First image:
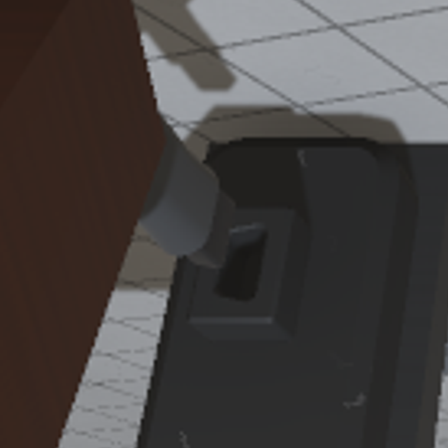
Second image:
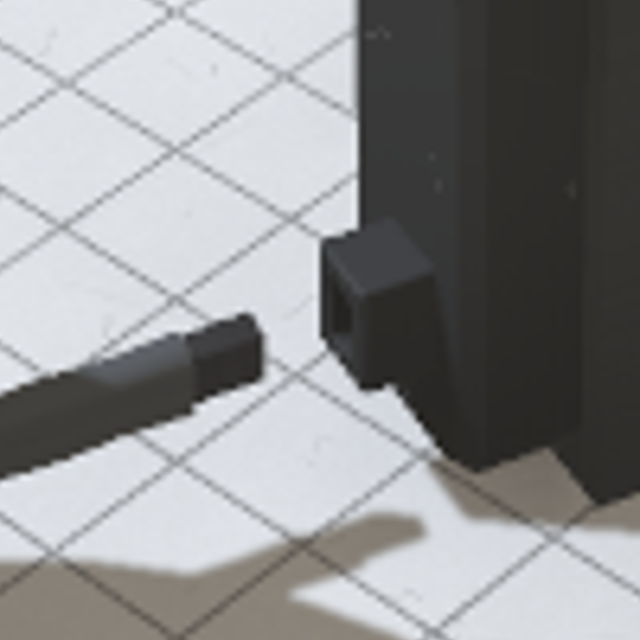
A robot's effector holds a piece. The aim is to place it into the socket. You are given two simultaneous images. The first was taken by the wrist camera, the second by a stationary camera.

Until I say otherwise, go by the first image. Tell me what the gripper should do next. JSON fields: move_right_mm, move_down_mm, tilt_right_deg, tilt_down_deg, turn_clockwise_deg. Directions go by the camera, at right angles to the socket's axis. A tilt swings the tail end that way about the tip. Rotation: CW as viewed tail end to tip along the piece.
{"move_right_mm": 0.0, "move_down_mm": 0.0, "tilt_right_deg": 0, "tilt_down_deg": 0, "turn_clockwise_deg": 0}
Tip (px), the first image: [214, 236]
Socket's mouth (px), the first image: [239, 262]
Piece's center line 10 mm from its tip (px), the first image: [174, 196]
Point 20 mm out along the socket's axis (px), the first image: [161, 184]
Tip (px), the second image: [258, 347]
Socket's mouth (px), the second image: [340, 319]
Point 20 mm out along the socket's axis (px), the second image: [111, 398]
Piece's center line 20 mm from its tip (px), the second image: [27, 428]
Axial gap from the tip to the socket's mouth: 0.0072 m
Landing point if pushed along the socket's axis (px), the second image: [340, 319]
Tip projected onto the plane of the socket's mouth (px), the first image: [239, 262]
